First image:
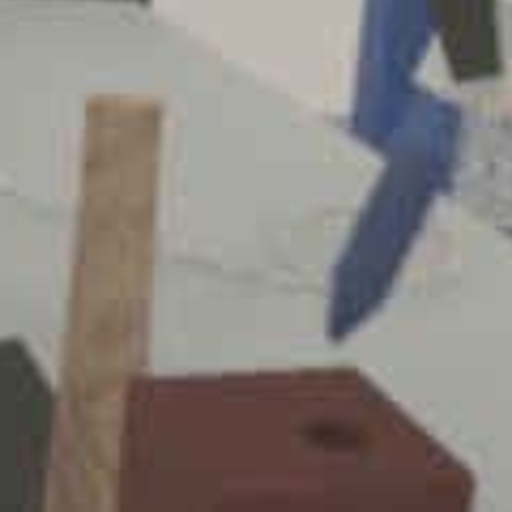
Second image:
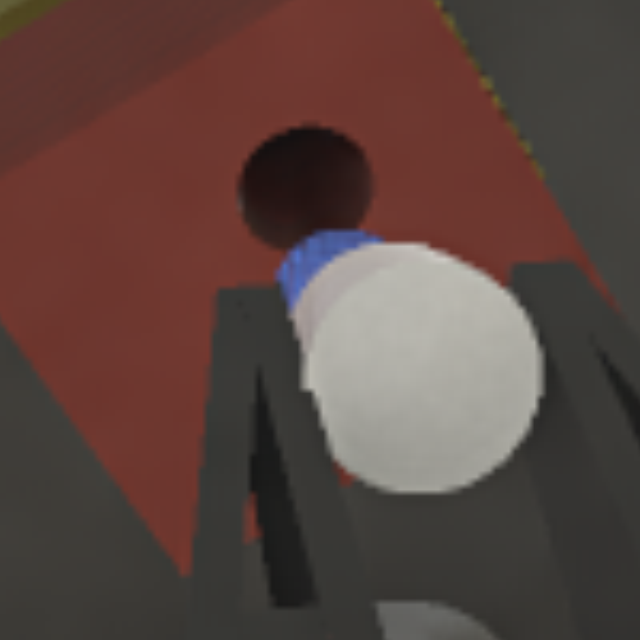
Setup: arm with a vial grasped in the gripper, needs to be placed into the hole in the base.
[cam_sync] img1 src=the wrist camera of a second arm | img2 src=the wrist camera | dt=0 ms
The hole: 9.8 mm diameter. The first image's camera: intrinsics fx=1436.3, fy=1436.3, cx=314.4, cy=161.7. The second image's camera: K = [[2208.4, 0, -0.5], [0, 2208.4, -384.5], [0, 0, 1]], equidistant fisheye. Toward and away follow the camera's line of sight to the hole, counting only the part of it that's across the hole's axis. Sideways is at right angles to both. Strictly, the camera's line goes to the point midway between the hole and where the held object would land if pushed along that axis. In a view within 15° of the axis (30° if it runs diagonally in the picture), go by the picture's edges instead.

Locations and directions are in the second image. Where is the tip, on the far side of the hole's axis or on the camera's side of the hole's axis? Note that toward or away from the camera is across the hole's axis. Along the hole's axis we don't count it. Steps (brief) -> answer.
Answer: The second image: tip at (332, 287), hole at (305, 190)
The first image: tip at (331, 343), hole at (338, 434)
Let g be the gap along the axis, d the offset away from the second image's camera, and s the offset to the right in the second image
s ≈ -1.0 mm
In the second image it looks 6.6 mm out along the axis: 0.39 g + 0.92 d + 0.01 s = 6.6
In the first image it looks 11.4 mm out along the axis: 0.92 g - 0.13 d - 0.37 s = 11.4
Solving: g = 12.3 mm, d = 2.0 mm
Answer: Far side
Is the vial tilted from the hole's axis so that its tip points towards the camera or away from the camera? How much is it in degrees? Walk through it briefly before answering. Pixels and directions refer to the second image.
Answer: Tip at (332, 287)
30 mm back along its center line: (378, 333)
If it were straight, that would be at (426, 501)
The difference has a component of 158.5 px towards the camera
At about 16.19 px/mm, that's 158.5 / 16.19 = 9.8 mm
Its tail end leans asin(9.8 / 30) = 19° that way, so its tip points away from the camera
Answer: Away, 19°
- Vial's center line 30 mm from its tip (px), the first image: (431, 137)
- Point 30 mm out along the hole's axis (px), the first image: (363, 215)
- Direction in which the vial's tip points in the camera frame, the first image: [-0.42, 0.89, 0.16]
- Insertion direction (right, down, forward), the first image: [-0.10, 0.97, 0.22]
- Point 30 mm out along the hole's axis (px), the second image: (387, 368)
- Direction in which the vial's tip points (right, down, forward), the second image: [0.07, 0.22, 0.97]
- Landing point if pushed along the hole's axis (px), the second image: (303, 220)
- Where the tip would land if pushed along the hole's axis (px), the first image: (321, 431)
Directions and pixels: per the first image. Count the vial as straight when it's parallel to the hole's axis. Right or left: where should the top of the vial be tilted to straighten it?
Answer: left
